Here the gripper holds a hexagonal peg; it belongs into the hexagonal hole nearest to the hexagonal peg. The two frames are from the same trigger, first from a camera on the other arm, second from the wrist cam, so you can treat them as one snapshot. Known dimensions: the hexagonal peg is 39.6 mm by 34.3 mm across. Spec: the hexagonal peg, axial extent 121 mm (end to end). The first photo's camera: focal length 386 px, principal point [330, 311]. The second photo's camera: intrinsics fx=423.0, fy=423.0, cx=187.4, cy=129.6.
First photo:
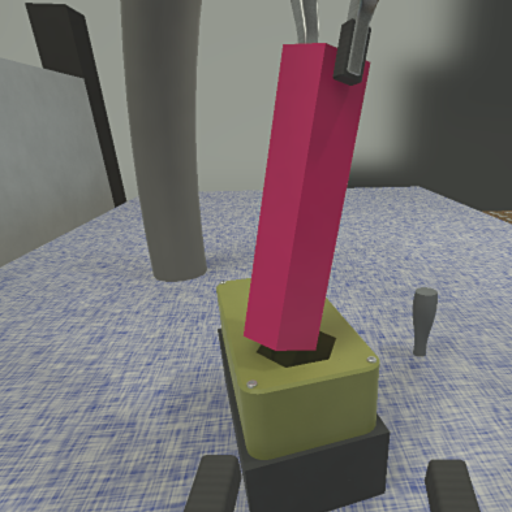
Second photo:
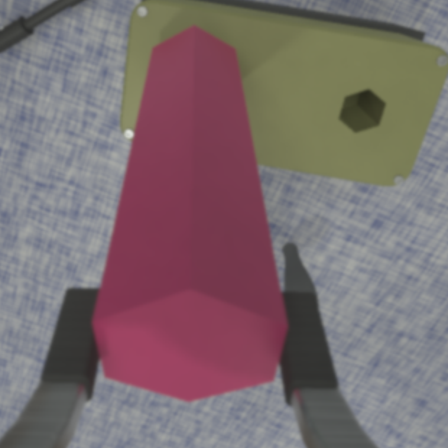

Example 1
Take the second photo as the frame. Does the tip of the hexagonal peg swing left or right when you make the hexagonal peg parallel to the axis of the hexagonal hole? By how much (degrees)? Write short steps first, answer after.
Tip at [193, 69]
50 mm back along its center line: [192, 137]
If it were straight, that would be at [182, 102]
The difference has a component of 9.6 px right
At about 3.11 px/mm, that's 9.6 / 3.11 = 3.1 mm
Its back end leans asin(3.1 / 50) = 4° that way, so its tip points left
So: right, 4°
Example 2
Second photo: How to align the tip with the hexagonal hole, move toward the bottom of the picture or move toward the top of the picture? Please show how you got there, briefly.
Tip at [193, 69], hexagonal hole at [193, 83]
Gap along the axis ≈ 6.8 mm
Pushed straight in, it lands at [194, 66]
Its miss has a component of 16.5 px toward the top of the picture
Scale that way ≈ 2.22 px/mm
Offset = 16.5 / 2.22 = 7.4 mm
So: down
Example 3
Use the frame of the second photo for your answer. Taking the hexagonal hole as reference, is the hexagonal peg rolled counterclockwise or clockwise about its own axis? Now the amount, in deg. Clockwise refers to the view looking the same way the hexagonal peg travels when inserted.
counterclockwise, 8°
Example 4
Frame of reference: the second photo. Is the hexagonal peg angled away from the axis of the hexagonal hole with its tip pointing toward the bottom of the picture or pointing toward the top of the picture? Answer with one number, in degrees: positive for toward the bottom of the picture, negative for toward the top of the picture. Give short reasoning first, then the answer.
Tip at [193, 69]
50 mm back along its center line: [192, 137]
If it were straight, that would be at [182, 102]
The difference has a component of 36.7 px toward the bottom of the picture
At about 2.96 px/mm, that's 36.7 / 2.96 = 12.4 mm
Its back end leans asin(12.4 / 50) = 14° that way, so its tip points toward the top of the picture
So: -14
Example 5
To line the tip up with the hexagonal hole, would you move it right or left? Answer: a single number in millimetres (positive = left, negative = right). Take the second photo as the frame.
0.4
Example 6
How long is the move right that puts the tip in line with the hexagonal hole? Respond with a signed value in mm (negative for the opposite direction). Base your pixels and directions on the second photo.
-0.4
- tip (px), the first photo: [282, 336]
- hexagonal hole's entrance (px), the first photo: [297, 344]
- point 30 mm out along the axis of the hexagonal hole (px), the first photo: [294, 290]
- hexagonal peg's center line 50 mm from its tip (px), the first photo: [299, 234]
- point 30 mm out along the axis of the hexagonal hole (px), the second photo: [188, 101]
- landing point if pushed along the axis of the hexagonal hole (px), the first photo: [283, 348]
